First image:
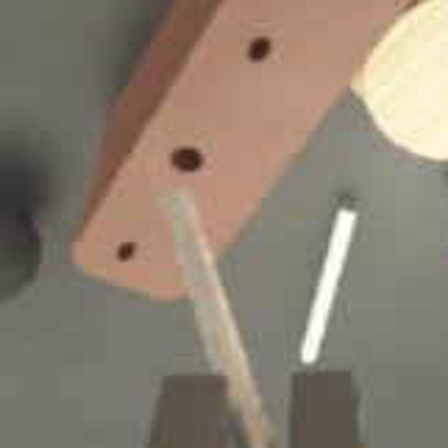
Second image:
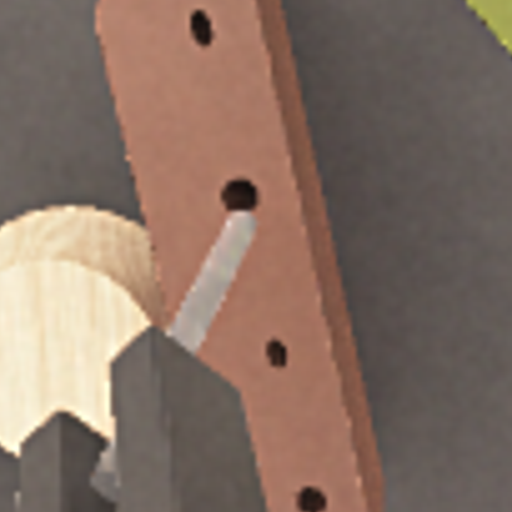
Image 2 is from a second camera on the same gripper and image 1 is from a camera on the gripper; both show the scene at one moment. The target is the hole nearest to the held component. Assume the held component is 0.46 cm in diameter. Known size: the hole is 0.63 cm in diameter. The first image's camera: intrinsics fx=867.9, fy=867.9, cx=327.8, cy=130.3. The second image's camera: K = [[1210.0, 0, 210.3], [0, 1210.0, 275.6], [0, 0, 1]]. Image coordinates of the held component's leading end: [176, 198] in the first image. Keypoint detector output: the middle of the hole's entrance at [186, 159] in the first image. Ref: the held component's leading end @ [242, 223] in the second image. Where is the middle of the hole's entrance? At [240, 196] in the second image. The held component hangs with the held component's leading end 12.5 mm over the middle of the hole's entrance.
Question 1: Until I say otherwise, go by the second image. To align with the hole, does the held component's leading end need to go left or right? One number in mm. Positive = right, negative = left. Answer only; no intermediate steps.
-1.9
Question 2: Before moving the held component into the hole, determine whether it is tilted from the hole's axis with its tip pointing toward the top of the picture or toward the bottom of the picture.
up
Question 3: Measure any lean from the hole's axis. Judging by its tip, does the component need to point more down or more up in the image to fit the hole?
down
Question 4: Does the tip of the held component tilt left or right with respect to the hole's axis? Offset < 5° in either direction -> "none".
right
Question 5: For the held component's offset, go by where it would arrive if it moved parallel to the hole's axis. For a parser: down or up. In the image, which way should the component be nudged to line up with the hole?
up
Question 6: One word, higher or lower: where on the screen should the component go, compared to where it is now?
higher
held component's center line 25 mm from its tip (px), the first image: [207, 296]
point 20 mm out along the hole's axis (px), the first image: [174, 240]
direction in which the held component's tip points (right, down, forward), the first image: [-0.32, -0.51, 0.80]
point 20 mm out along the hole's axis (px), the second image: [224, 224]
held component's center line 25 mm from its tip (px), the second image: [198, 311]
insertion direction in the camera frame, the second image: [0.14, -0.27, 0.95]
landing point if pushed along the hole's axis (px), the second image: [251, 206]
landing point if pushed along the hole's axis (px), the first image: [183, 149]
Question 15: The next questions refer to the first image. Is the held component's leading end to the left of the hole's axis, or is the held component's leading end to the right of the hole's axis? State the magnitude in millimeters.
0.7 mm left
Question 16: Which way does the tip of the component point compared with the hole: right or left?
Left
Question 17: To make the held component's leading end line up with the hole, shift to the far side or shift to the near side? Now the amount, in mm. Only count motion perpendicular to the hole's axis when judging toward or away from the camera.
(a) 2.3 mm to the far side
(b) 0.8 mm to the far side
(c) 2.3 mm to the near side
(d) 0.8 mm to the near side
a
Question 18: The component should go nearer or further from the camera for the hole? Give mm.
Further, 2.3 mm.
